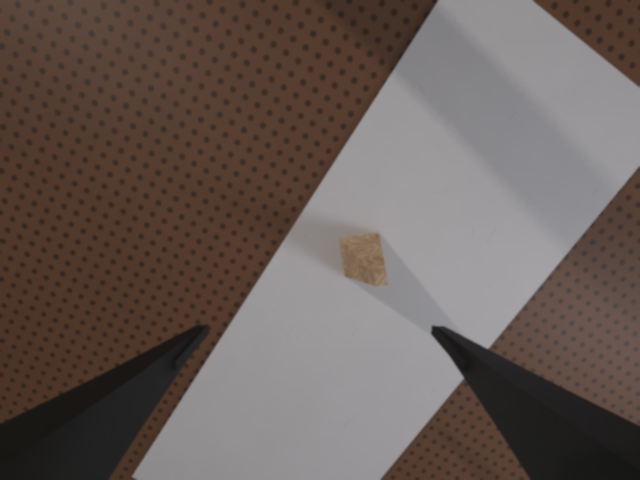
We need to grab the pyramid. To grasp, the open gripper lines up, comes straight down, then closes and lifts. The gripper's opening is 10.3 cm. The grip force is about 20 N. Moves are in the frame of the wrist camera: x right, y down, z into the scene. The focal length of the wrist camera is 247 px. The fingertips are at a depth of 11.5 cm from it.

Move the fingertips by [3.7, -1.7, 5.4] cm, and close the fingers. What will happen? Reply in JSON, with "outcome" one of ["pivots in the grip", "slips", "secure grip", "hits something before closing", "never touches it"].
{"outcome": "secure grip"}

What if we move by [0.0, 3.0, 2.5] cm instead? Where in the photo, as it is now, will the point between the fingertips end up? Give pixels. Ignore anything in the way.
[320, 366]

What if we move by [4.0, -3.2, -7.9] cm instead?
[591, 301]
